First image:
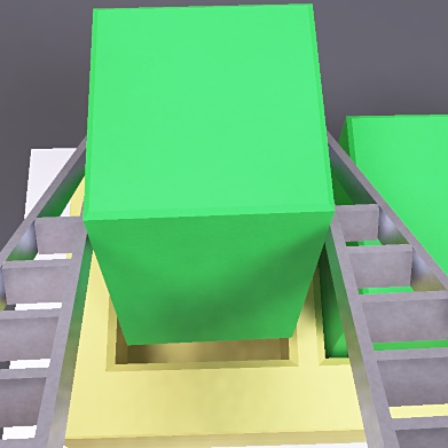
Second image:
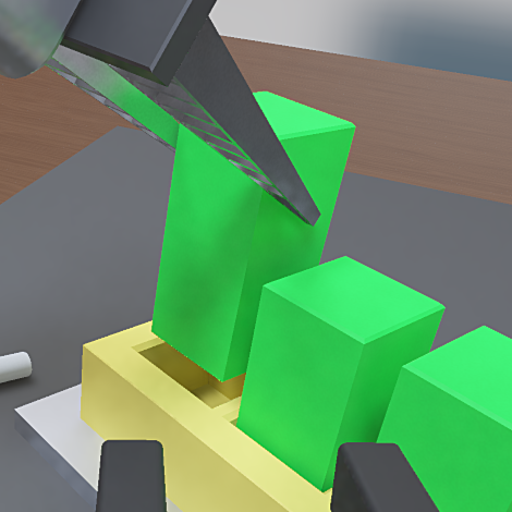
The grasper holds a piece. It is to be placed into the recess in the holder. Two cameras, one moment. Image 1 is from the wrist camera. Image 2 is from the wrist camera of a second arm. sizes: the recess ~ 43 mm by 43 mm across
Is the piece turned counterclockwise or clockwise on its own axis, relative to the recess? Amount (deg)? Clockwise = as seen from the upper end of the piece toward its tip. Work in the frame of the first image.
1.2° counterclockwise
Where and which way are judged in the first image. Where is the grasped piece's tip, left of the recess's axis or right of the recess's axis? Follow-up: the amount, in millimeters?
1.5 mm right
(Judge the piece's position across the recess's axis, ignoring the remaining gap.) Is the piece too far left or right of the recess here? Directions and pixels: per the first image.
right
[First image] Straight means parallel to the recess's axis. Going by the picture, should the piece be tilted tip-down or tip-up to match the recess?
tip-up
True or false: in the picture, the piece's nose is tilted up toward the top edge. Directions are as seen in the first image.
False
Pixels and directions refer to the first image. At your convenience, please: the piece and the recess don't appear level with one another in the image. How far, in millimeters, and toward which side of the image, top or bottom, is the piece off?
Toward the top, 0.9 mm
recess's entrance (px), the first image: [202, 272]
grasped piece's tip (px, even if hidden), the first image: [208, 261]
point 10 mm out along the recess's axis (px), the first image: [201, 261]
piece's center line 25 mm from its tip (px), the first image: [207, 227]
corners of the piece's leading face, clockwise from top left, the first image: [134, 194], [276, 189], [287, 334], [131, 341]
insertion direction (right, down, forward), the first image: [-0.03, 0.50, 0.87]
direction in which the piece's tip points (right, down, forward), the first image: [-0.04, 0.53, 0.85]
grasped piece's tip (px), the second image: [222, 343]
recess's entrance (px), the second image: [215, 357]
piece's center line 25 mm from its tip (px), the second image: [234, 285]
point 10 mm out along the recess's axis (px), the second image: [219, 336]
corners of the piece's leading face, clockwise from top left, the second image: [154, 334], [222, 310], [291, 353], [222, 382]
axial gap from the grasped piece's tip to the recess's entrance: 7.0 mm
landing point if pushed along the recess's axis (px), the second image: [219, 359]
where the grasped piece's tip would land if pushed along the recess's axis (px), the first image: [208, 268]
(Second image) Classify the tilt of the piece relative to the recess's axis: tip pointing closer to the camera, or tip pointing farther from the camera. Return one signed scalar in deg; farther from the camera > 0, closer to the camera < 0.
-1.3
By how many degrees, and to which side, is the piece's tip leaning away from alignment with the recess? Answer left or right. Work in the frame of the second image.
1.8 degrees, left
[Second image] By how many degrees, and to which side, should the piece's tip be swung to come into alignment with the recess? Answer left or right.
1.8 degrees, right
